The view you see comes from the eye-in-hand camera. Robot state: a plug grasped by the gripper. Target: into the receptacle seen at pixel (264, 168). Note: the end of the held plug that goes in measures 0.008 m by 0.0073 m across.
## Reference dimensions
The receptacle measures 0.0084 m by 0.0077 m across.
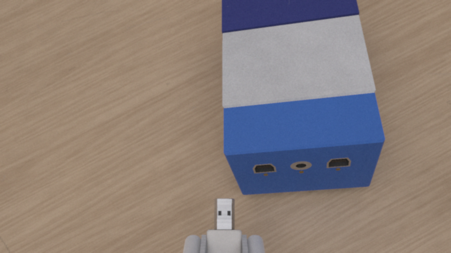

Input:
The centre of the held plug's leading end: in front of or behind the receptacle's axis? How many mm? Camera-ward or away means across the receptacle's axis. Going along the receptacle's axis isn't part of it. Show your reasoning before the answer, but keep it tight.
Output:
Tip at (224,198), receptacle at (264,168)
Gap along the axis ≈ 17.5 mm
Pushed straight in, it lands at (224,159)
Its miss has a component of 10.3 px toward the viewer
Scale that way ≈ 0.95 px/mm
Offset = 10.3 / 0.95 = 10.8 mm
Final answer: In front, 10.8 mm

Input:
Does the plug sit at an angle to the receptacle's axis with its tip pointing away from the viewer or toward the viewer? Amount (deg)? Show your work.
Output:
If it were straight, the plug would be seen about 71° from end-on
It's seen about 87° from end-on
Its back end leans 87 - 71 = 16° away from the viewer, so its tip points toward the viewer
Final answer: Toward, 16 degrees

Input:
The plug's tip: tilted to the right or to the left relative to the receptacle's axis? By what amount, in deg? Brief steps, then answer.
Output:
Tip at (224,198)
20 mm back along its center line: (224,251)
If it were straight, that would be at (224,249)
The difference has a component of 1.3 px to the left
At about 2.62 px/mm, that's 1.3 / 2.62 = 0.5 mm
Its back end leans asin(0.5 / 20) = 1° that way, so its tip points to the right
Final answer: Right, 1 degree

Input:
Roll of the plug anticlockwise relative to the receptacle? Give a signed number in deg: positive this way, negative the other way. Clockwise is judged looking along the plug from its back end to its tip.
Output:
-11

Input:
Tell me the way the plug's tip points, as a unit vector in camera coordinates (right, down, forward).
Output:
[0.01, -0.97, 0.23]
